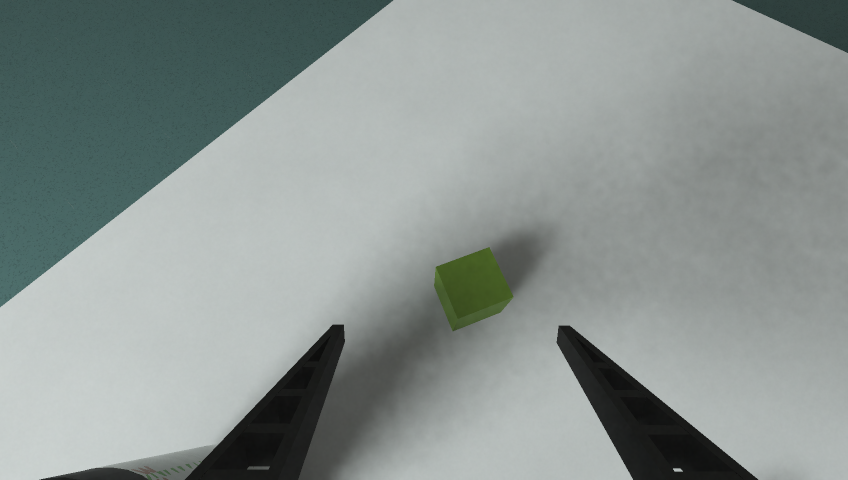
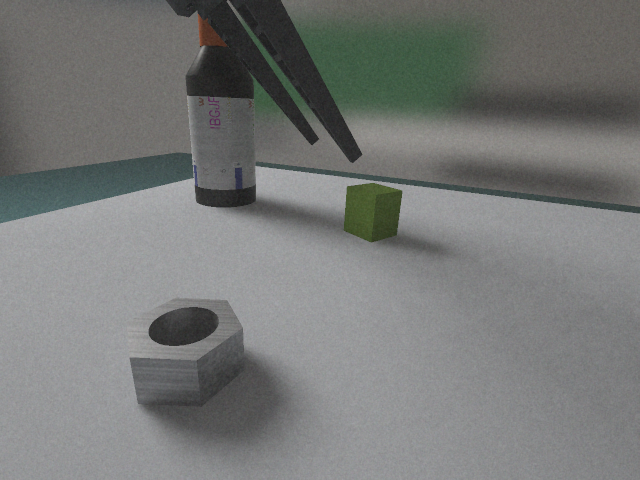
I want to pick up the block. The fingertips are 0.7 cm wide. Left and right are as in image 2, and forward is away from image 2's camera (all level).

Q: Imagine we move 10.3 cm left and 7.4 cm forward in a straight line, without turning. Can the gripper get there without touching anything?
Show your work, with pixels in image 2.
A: Path of the gripper's tip: (332, 148) to (209, 132)
Height above the table: 5.7 cm to 5.7 cm
After 1.6 cm, a finger hits the bottle at (230, 68).
Answer: No
